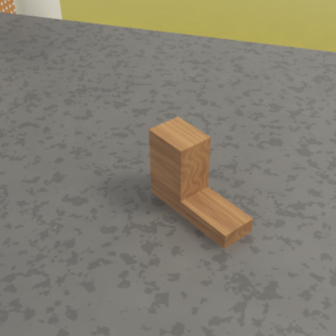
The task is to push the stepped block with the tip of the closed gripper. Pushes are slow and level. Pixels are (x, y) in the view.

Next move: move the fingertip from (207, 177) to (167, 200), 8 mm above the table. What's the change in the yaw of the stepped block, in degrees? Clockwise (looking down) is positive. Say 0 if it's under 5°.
-40
